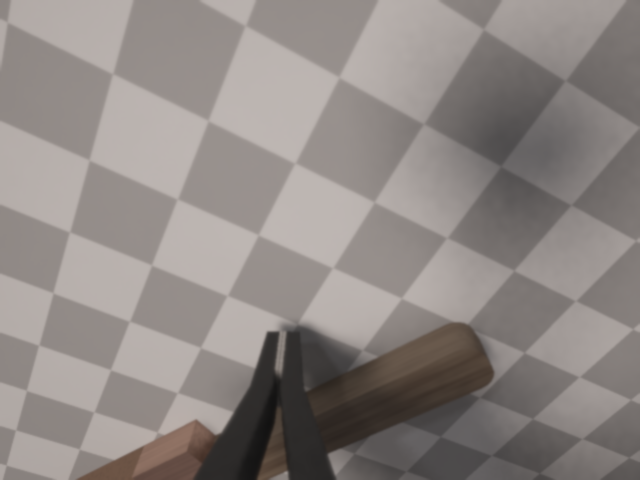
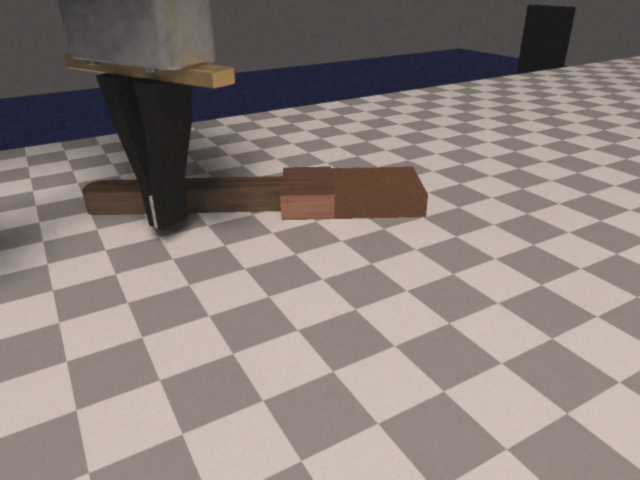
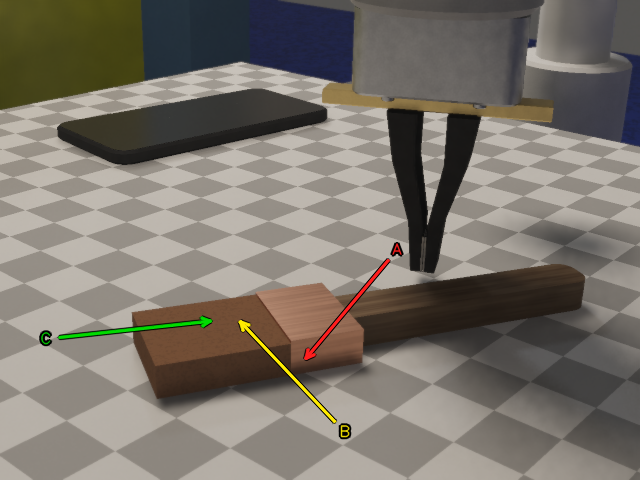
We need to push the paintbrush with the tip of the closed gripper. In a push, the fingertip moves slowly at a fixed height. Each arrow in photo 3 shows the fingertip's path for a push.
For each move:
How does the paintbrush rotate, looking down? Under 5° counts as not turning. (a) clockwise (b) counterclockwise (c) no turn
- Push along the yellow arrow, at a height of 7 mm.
a
